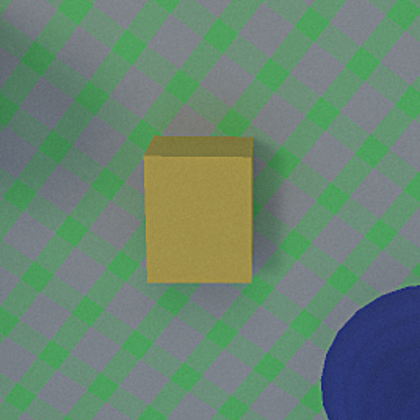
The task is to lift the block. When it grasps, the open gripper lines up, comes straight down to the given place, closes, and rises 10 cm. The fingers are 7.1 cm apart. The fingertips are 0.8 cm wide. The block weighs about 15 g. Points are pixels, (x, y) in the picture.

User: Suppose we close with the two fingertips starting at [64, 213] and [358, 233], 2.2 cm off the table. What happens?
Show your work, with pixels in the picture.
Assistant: Way in: clear.
Between the pads: nothing. They close 0.3 cm short of it.
Answer: The fingers miss it, and close on air.
